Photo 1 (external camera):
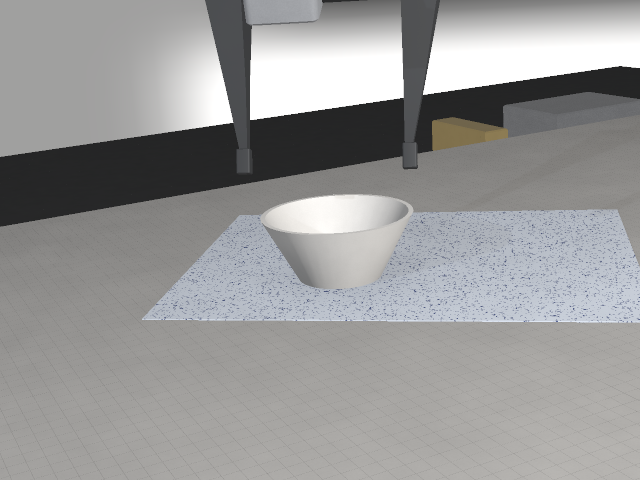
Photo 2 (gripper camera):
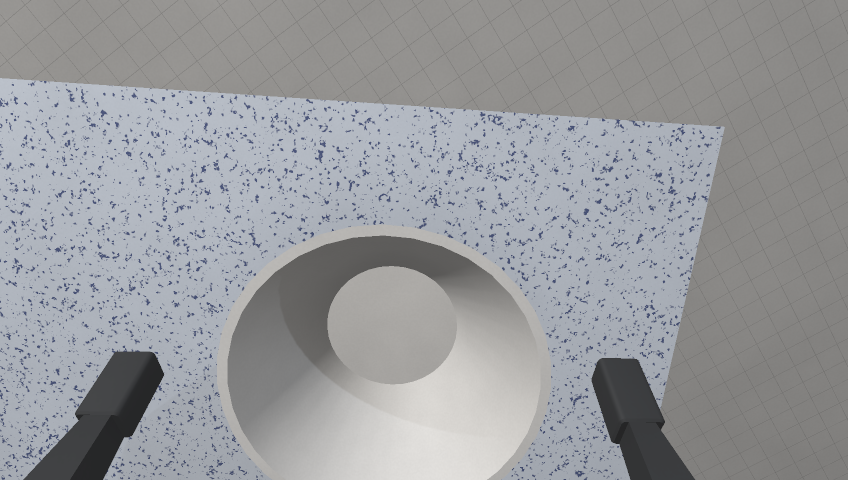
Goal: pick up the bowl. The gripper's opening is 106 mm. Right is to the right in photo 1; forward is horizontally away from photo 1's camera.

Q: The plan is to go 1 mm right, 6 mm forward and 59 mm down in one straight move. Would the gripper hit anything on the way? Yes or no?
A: Yes
